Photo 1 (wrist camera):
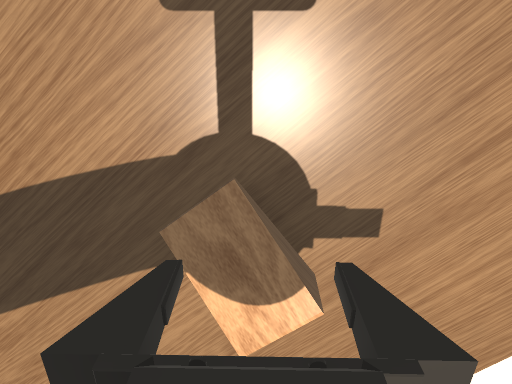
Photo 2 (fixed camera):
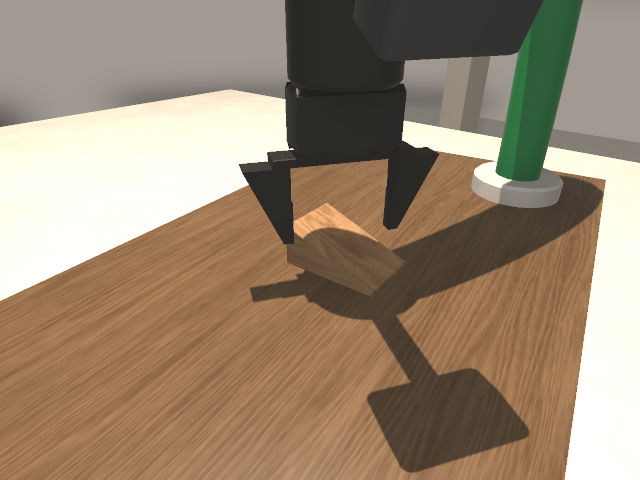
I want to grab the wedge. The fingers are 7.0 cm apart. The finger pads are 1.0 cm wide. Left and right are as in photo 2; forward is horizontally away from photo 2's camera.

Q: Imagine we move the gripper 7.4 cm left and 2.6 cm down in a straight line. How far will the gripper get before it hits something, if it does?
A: About 4.3 cm
